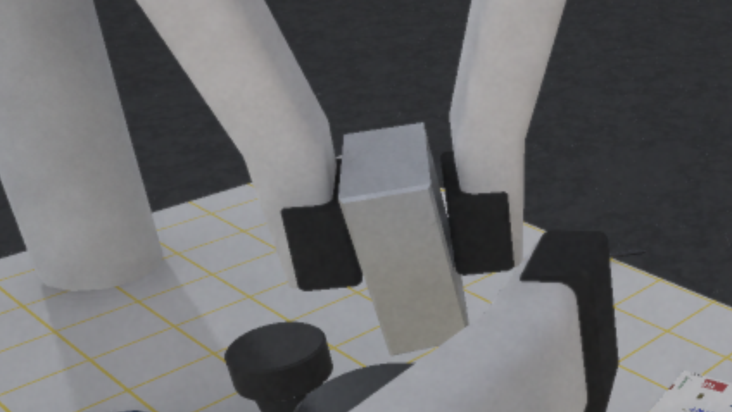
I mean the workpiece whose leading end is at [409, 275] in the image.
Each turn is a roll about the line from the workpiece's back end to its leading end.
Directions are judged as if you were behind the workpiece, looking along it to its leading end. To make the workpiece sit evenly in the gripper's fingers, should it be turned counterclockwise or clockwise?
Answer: Counterclockwise
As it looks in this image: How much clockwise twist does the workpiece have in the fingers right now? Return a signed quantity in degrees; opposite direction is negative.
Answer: -6
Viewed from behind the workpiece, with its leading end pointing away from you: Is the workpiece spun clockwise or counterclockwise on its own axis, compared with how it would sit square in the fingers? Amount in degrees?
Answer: 6 degrees clockwise
